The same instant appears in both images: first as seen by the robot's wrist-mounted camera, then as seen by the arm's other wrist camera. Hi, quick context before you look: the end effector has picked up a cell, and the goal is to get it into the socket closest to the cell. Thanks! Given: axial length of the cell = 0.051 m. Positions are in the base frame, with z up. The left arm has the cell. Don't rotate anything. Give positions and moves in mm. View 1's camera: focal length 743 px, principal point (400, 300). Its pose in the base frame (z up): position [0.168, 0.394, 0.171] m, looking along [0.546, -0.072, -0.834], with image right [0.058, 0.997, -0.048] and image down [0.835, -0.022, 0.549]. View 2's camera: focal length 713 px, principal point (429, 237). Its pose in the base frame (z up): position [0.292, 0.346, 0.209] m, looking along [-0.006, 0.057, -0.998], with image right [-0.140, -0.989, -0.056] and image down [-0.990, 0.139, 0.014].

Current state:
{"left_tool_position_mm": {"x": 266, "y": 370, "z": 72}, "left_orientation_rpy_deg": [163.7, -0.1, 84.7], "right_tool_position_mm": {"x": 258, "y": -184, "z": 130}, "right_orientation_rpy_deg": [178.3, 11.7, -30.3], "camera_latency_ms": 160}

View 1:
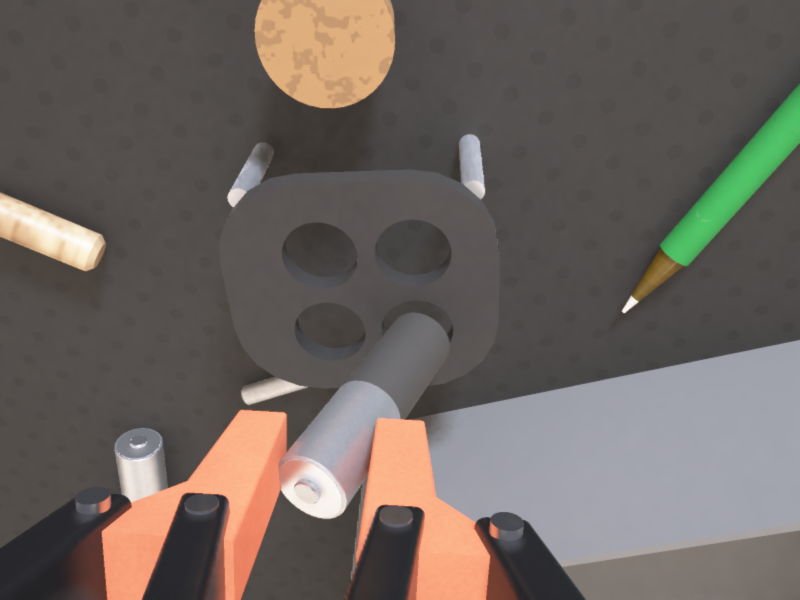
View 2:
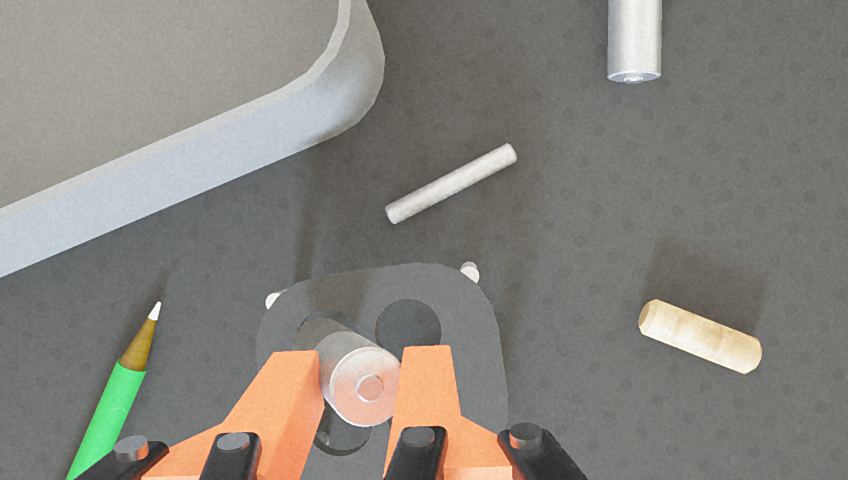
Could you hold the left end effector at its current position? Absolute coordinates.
{"x": 266, "y": 370, "z": 72}
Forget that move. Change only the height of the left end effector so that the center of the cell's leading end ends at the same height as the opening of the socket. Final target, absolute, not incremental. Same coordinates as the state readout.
{"x": 266, "y": 370, "z": 68}
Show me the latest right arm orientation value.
[178.3, 11.7, -30.3]
